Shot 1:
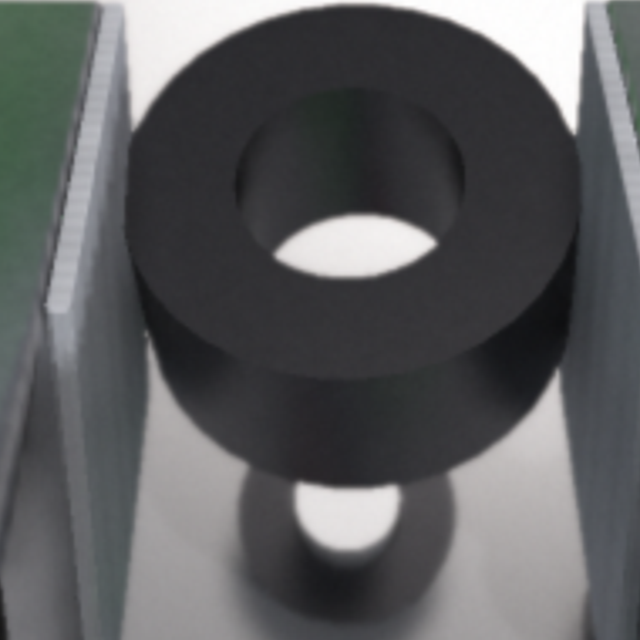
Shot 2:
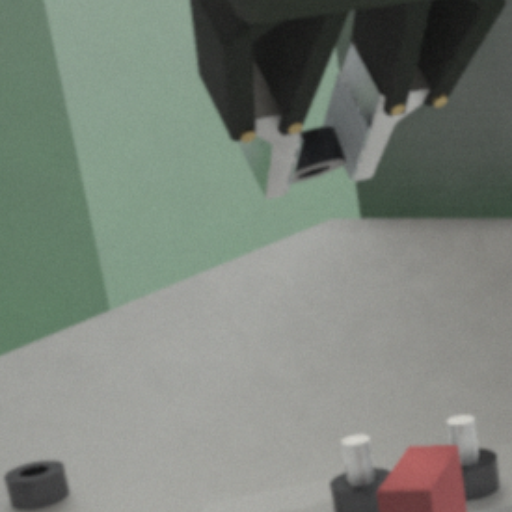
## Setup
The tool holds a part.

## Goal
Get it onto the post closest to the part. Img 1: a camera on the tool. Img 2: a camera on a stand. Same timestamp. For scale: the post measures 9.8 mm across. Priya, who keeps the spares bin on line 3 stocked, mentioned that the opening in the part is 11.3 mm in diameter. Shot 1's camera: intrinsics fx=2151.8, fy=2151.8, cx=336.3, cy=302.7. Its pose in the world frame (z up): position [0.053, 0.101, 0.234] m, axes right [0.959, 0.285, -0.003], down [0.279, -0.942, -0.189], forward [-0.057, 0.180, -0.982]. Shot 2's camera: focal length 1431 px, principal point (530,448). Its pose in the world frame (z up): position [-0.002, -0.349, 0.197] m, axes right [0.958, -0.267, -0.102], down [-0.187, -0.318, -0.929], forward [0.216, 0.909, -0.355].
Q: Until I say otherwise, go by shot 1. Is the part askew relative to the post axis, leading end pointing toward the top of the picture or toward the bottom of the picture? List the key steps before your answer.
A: Leading end at (359,304)
10 mm back along its center line: (351,195)
If it were straight, that would be at (360,265)
The difference has a component of 72.8 px toward the top of the picture
At about 19.96 px/mm, that's 72.8 / 19.96 = 3.6 mm
Its rear end leans asin(3.6 / 10) = 21° that way, so its leading end points toward the bottom of the picture
So: down
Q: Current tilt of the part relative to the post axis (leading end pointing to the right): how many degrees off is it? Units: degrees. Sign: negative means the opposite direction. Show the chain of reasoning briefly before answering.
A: Leading end at (359,304)
10 mm back along its center line: (351,195)
If it were straight, that would be at (360,265)
The difference has a component of 9.5 px to the left
At about 20.46 px/mm, that's 9.5 / 20.46 = 0.5 mm
Its rear end leans asin(0.5 / 10) = 3° that way, so its leading end points to the right
So: 3
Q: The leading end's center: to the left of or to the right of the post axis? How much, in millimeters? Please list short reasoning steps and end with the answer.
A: Leading end at (359,304), post at (347,498)
Gap along the axis ≈ 93.0 mm
Pushed straight on, it lands at (352,487)
Its miss has a component of 5.0 px to the right
Scale that way ≈ 10.47 px/mm
Offset = 5.0 / 10.47 = 0.5 mm
So: 0.5 mm right
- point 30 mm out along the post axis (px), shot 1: (347,462)
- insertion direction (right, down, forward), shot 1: [0.00, 0.19, 0.98]
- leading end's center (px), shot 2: (313,172)
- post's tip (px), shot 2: (355,439)
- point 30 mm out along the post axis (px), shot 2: (342,357)
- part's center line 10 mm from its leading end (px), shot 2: (303,142)
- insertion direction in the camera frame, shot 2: [0.10, 0.93, 0.36]
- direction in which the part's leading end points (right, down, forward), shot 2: [0.33, 0.94, 0.06]
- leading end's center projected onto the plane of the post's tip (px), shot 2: (355,438)
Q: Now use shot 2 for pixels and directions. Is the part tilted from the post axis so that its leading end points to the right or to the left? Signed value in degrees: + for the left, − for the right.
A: -11
